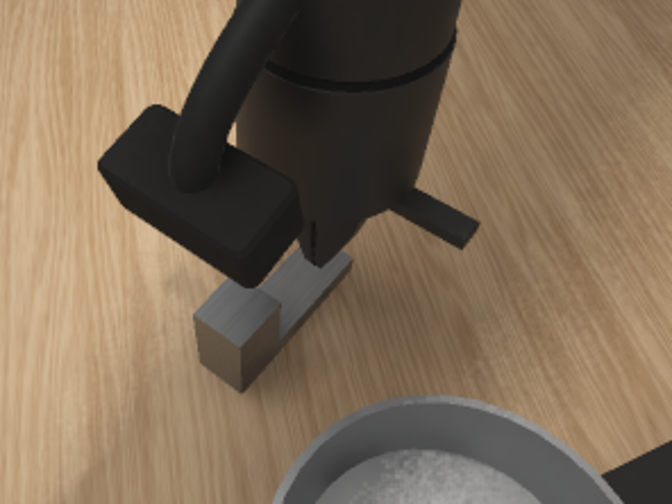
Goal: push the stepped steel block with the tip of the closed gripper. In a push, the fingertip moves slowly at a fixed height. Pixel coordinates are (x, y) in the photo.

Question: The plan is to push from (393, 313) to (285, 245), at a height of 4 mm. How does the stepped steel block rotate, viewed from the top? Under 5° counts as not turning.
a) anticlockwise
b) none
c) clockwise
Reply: a
